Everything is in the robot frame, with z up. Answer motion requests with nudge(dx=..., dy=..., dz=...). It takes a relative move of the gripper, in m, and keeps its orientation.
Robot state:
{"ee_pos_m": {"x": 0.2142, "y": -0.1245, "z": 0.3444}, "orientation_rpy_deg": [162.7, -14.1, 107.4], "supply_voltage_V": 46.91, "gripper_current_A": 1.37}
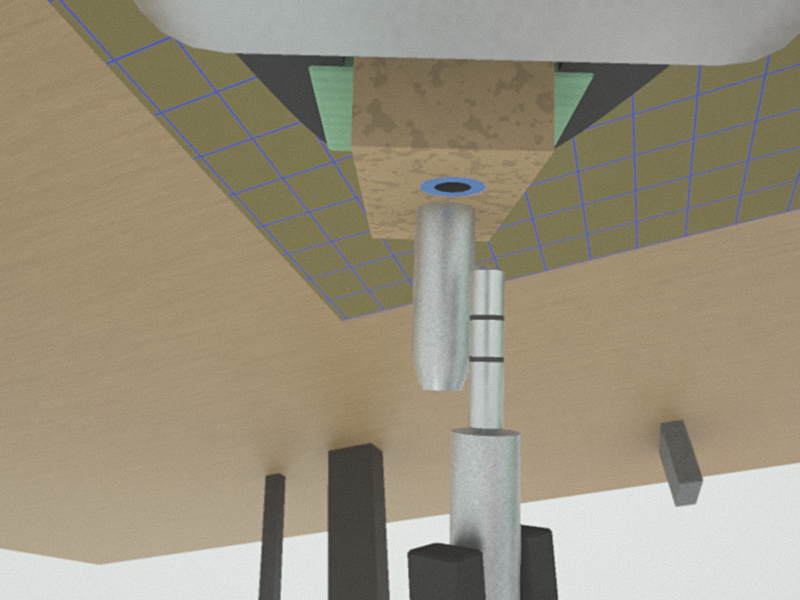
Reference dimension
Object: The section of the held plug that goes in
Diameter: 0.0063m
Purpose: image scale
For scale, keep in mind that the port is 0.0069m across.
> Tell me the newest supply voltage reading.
46.91 V
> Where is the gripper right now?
{"x": 0.2142, "y": -0.1245, "z": 0.3444}
